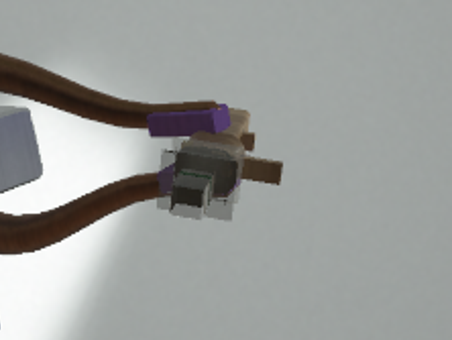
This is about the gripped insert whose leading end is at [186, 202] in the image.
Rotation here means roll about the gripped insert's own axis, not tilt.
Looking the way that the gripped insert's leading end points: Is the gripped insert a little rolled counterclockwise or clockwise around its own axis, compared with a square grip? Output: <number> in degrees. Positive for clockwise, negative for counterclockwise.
-16

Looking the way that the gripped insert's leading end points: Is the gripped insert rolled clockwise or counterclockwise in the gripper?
counterclockwise
